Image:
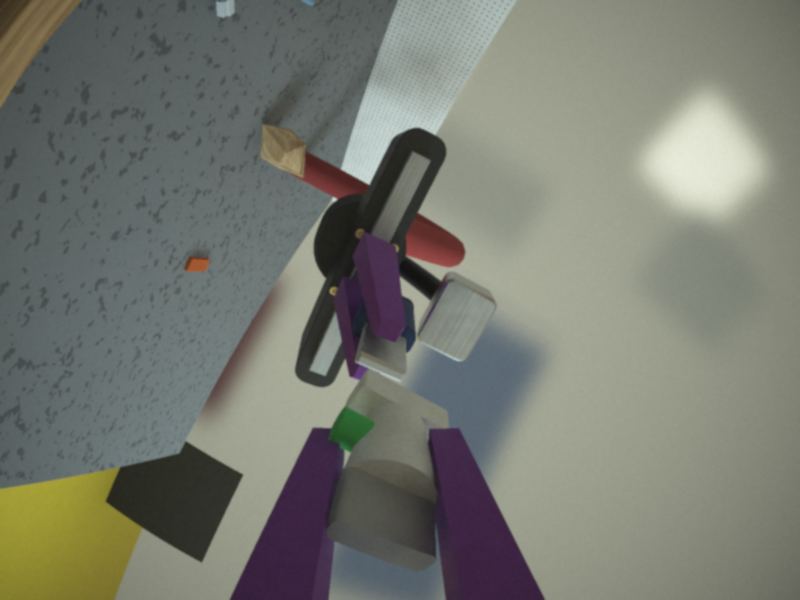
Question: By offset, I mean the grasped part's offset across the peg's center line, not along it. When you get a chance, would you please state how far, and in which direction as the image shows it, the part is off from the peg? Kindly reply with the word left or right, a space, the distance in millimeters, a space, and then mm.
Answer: right 5 mm

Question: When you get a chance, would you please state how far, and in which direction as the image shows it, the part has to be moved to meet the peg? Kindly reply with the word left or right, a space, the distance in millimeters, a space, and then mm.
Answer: left 5 mm

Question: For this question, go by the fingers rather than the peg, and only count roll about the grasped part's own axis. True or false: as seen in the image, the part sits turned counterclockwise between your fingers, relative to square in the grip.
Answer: False

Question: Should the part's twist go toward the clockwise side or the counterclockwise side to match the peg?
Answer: counterclockwise

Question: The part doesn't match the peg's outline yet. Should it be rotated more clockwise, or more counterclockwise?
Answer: It should be rotated more counterclockwise.

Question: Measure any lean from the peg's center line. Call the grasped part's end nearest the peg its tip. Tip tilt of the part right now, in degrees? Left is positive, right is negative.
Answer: -3°

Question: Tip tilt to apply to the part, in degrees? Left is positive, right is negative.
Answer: +3°

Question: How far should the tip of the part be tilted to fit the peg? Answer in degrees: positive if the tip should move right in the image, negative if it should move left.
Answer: -3°
